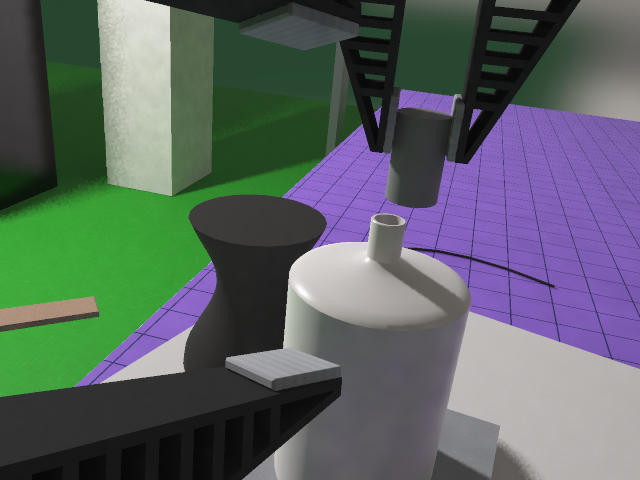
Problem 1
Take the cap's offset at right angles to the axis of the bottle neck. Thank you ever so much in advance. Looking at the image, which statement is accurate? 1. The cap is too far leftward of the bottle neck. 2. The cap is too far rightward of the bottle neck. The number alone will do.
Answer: 2
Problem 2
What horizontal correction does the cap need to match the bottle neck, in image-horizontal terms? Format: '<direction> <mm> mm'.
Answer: left 5.8 mm
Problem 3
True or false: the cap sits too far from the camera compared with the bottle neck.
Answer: True
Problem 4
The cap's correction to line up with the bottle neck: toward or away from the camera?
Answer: Toward
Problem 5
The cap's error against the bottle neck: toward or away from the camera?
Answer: Away
